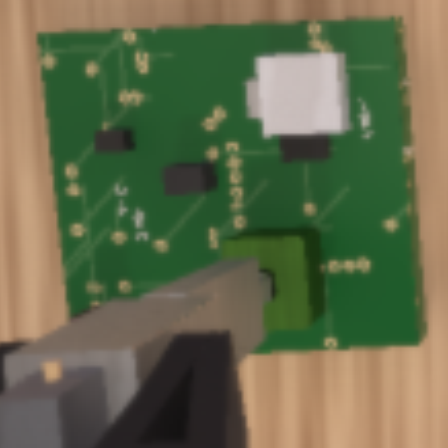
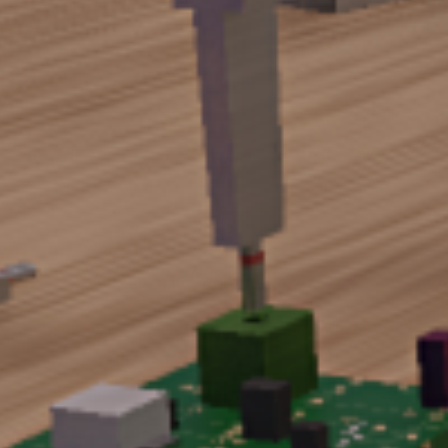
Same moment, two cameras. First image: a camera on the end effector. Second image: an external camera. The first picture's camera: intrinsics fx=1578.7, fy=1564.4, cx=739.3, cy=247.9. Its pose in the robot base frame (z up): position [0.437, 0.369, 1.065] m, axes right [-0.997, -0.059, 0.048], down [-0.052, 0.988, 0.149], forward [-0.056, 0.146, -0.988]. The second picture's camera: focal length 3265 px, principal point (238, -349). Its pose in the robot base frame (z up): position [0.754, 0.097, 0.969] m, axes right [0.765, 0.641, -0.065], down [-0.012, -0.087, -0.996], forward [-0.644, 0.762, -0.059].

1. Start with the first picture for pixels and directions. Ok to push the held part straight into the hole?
Yes. It's lined up and straight, so slide it straight in.
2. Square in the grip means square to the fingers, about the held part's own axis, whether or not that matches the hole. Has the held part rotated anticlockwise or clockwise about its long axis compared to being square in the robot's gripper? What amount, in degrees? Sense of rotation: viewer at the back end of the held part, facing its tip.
Hard to tell from this view: somewhere between 6° clockwise and 27° anticlockwise. I'd look again from closer, or from another side.
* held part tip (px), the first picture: (263, 286)
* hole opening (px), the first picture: (266, 284)
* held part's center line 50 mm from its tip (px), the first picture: (135, 374)
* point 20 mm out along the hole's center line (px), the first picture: (223, 313)
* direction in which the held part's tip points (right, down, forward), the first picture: [-0.05, -0.15, 0.99]
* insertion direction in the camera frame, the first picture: [-0.05, -0.15, 0.99]
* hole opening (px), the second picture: (255, 319)
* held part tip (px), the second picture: (254, 307)
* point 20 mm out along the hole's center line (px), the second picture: (244, 163)
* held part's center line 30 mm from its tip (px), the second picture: (239, 74)
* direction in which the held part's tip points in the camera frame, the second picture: [0.06, 1.00, 0.06]
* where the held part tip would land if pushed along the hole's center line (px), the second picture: (255, 319)
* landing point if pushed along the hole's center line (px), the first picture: (266, 284)
